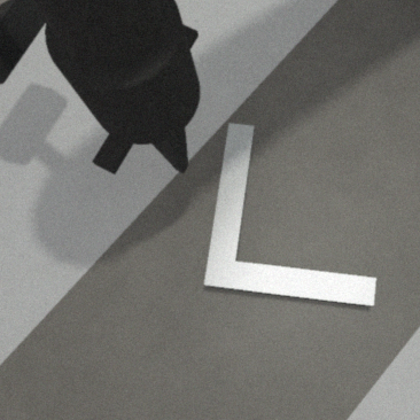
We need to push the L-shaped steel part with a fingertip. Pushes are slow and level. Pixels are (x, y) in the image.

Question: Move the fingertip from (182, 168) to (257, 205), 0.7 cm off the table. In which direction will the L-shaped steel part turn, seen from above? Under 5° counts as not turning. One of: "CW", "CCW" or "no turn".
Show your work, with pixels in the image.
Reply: In the image, it goes mostly right.
The center of mass is at (262, 240).
The push's line passes above the center of mass.
Pushing right, above the center of mass, turns it clockwise.
Answer: CW
